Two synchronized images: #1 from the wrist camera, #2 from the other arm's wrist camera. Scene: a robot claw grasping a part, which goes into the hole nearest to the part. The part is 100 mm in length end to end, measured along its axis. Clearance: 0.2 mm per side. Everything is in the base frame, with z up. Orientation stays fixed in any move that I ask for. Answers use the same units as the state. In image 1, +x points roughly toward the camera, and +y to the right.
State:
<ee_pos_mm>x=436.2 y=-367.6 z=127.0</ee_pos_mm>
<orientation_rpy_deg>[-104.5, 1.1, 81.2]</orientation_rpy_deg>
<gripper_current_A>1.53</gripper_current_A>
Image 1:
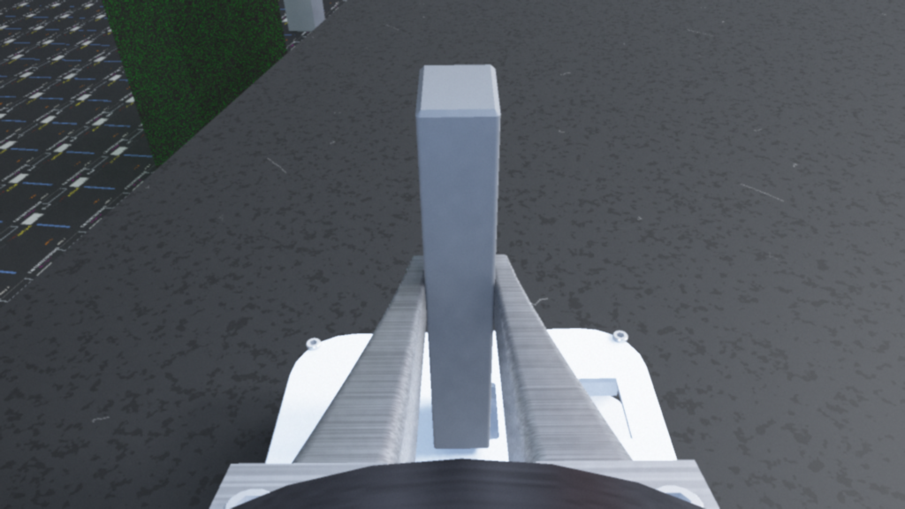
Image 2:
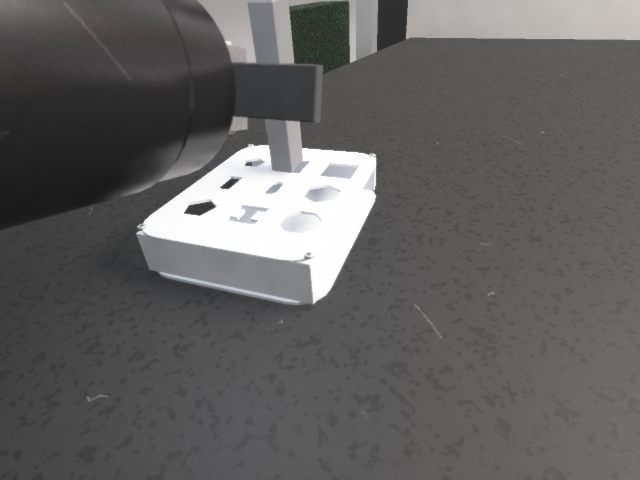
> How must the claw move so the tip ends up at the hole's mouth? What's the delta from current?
x=-4.7 y=3.4 z=-2.3
